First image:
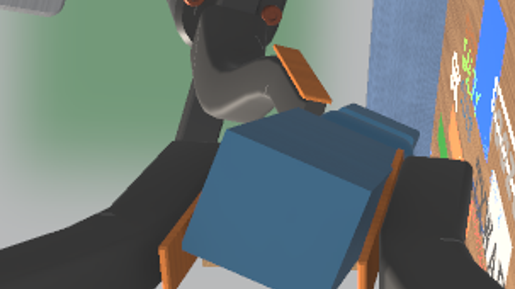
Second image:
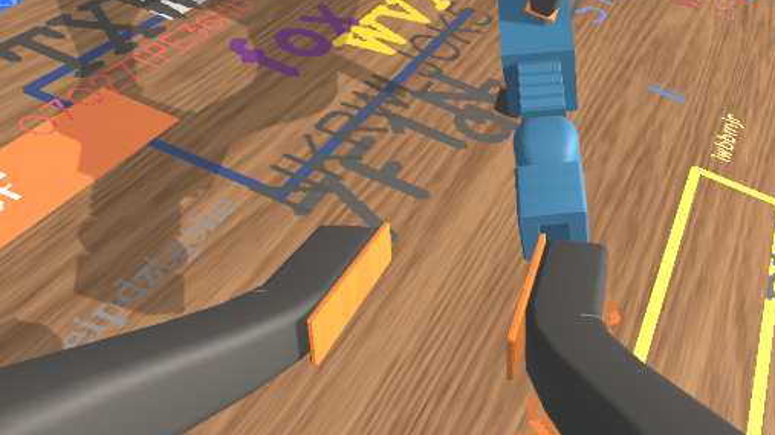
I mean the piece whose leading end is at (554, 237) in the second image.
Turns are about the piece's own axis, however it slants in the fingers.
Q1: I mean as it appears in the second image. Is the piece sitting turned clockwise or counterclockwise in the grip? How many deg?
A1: Counterclockwise, 19°
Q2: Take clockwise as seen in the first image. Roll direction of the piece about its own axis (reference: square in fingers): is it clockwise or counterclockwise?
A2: Clockwise
